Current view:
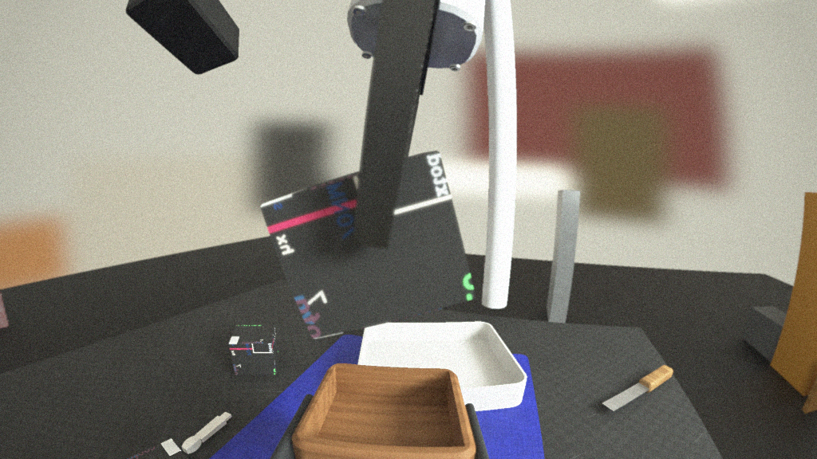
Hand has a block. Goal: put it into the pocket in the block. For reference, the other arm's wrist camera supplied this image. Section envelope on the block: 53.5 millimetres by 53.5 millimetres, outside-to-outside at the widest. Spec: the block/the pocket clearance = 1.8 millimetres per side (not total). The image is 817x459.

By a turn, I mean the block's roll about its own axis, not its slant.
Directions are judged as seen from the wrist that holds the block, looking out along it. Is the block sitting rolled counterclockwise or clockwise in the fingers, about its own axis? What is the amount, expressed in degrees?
4° clockwise

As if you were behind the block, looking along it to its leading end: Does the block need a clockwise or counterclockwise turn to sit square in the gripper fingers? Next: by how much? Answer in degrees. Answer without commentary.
4° counterclockwise

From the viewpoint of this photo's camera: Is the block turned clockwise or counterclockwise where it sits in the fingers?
clockwise

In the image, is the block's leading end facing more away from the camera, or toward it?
away
